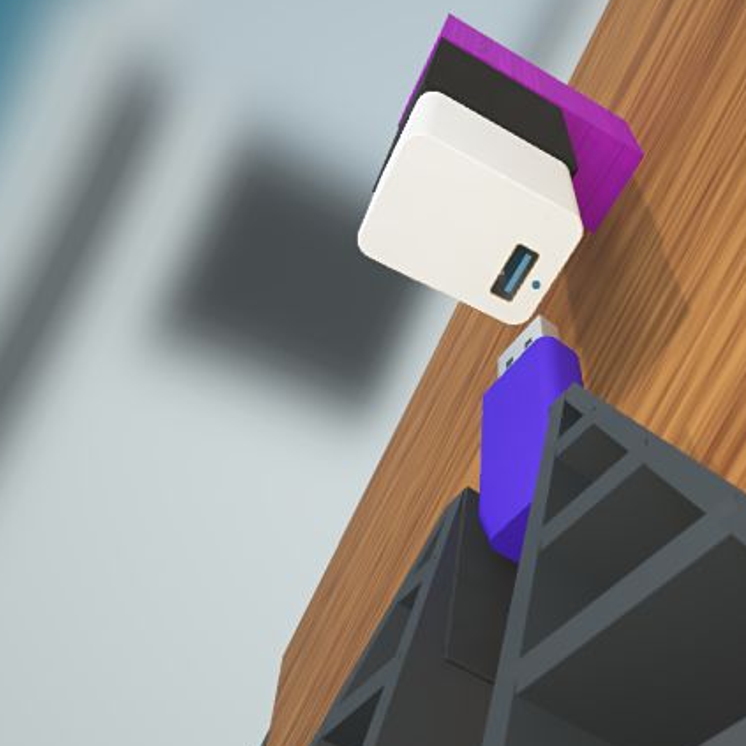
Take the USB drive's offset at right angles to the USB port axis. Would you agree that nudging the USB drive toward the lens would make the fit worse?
No
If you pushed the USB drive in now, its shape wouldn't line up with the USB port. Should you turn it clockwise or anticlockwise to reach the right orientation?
Turn it anticlockwise.
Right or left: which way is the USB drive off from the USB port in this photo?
It's off to the right.
